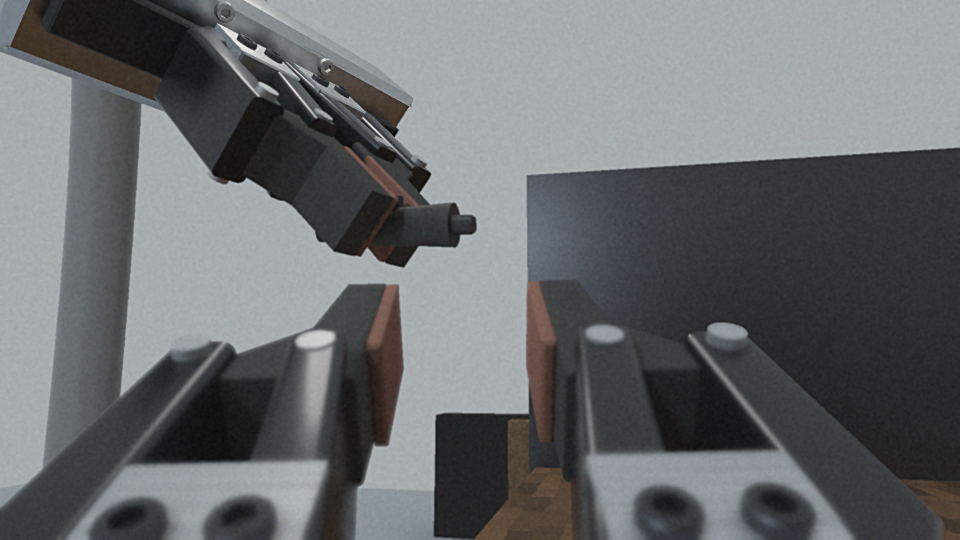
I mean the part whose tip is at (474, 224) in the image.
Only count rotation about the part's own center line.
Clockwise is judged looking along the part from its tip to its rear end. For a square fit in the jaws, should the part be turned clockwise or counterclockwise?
Clockwise
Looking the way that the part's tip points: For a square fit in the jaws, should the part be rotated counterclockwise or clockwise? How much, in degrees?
Counterclockwise, 13°
